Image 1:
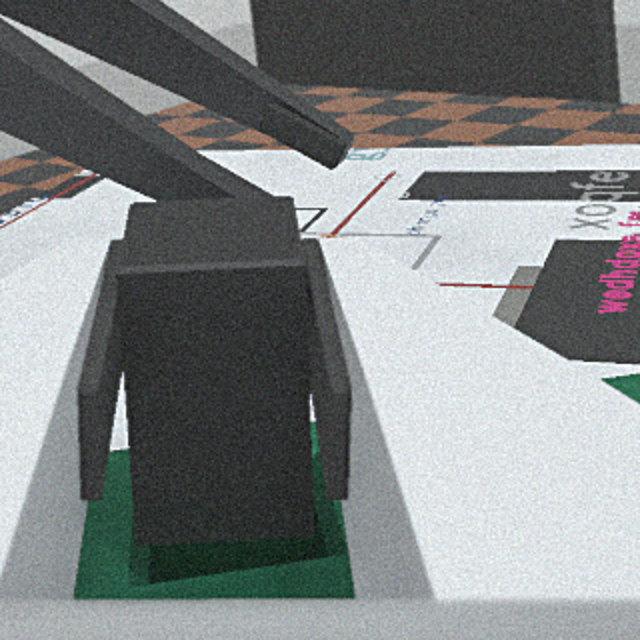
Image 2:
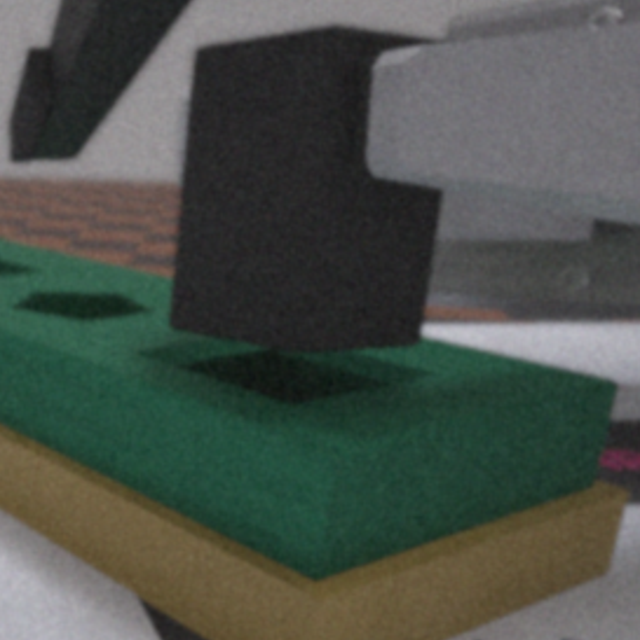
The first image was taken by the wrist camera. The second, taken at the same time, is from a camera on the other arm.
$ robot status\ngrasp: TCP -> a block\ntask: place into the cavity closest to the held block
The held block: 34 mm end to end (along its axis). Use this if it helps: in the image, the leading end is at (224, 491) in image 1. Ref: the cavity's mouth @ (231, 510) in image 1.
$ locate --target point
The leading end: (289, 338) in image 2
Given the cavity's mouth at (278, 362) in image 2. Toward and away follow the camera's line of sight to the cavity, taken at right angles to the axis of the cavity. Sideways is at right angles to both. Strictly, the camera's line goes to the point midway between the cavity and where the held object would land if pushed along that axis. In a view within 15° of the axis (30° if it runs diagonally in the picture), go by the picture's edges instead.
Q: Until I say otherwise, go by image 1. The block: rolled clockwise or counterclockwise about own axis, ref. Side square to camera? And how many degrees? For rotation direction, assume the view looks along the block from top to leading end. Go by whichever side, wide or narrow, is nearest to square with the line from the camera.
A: clockwise, 1°
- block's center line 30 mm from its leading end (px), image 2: (320, 79)
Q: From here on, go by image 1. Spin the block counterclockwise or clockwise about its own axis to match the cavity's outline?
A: counterclockwise
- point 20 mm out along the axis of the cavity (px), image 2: (299, 196)
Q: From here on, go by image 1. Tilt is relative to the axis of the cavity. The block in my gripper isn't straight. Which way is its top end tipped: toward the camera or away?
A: Toward the camera.
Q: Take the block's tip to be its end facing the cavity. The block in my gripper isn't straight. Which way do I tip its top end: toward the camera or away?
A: Away from the camera.
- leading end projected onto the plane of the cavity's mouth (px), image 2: (286, 362)
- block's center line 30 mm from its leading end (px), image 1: (212, 260)
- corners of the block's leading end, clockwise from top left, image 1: (149, 450), (297, 443), (309, 538), (140, 545)
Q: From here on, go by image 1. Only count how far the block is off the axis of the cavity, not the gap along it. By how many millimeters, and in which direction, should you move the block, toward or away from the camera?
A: 0.7 mm away from the camera
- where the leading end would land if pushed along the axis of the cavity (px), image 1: (227, 514)
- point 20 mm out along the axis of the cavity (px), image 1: (210, 357)
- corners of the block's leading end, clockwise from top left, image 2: (173, 329), (284, 325), (413, 347), (295, 353)
